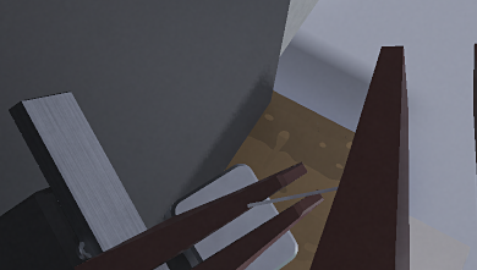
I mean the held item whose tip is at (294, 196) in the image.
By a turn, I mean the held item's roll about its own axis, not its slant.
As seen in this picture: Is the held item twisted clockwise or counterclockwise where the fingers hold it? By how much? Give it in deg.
clockwise, 22°

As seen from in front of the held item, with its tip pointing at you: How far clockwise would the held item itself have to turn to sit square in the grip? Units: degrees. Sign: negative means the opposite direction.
-22

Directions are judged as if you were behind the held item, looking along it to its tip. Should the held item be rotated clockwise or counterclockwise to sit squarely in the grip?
clockwise

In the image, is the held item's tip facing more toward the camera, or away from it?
toward
